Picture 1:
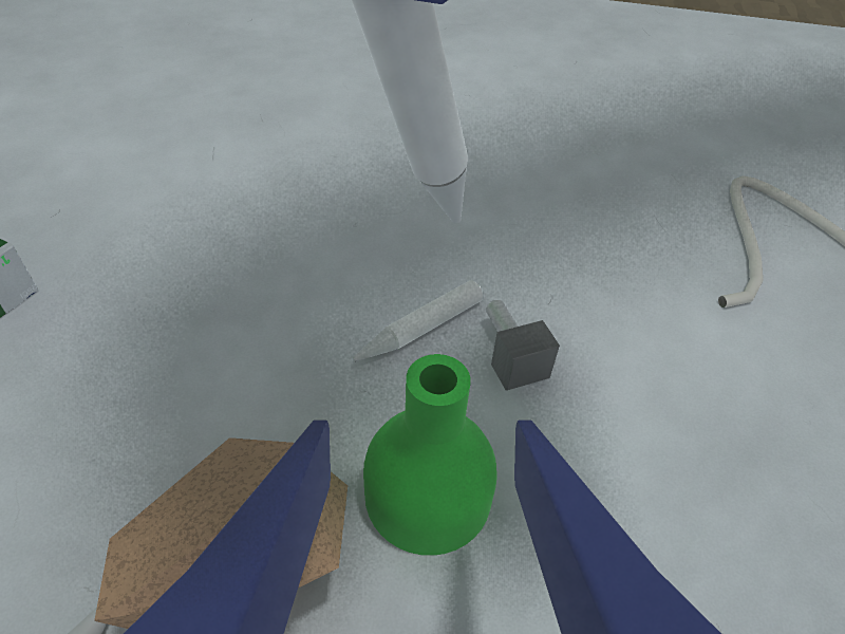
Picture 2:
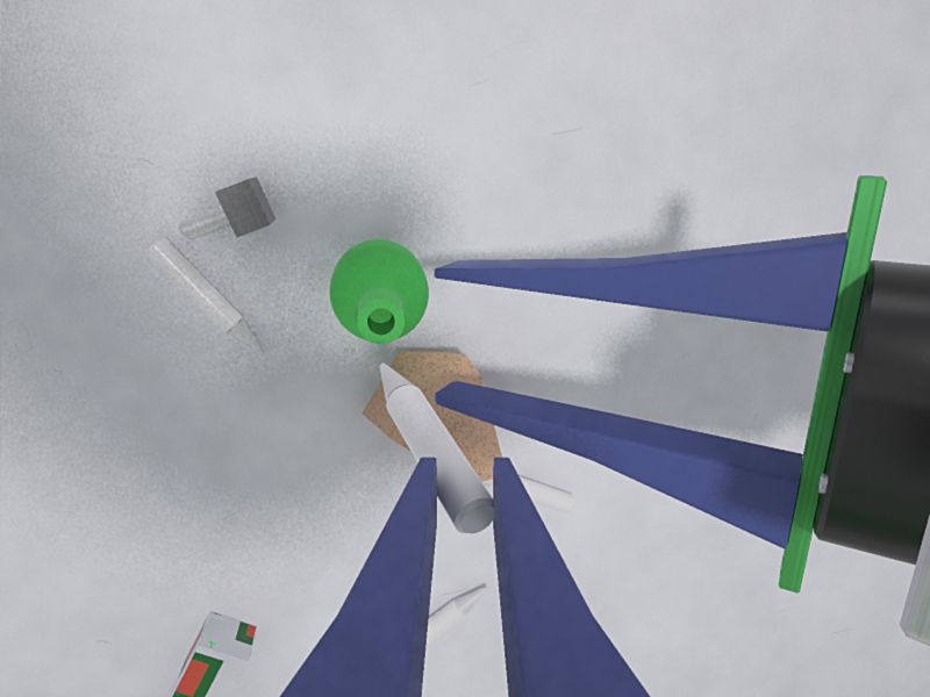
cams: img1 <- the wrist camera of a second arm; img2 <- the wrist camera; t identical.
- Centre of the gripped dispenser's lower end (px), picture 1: [456, 219]
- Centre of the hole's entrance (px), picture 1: [438, 379]
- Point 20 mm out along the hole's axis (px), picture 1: [443, 326]
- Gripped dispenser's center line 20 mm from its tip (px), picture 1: [437, 153]
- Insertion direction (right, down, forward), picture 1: [-0.04, 0.68, 0.73]
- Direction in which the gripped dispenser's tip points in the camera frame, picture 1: [0.21, 0.42, 0.88]
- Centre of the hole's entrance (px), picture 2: [381, 321]
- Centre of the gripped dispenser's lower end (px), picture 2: [382, 365]
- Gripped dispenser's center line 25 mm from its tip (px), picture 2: [414, 416]
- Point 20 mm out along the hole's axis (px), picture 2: [382, 337]
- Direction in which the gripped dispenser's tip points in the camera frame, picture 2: [-0.41, -0.49, 0.76]
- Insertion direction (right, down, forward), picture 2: [-0.13, -0.29, 0.95]
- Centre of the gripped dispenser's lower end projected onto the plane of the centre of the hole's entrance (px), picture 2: [380, 319]
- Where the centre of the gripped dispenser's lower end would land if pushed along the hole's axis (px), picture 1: [441, 378]
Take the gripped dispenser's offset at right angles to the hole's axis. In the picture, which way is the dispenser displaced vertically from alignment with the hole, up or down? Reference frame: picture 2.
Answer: Up
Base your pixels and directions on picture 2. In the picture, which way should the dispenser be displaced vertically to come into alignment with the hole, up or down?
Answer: Down
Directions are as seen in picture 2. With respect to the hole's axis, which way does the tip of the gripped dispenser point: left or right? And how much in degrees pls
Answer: Left, 17°
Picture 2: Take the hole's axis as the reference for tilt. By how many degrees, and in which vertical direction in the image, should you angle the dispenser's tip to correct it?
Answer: 14° down
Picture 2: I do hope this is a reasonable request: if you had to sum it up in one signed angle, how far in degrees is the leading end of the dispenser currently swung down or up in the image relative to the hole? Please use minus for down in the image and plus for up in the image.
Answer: +14°
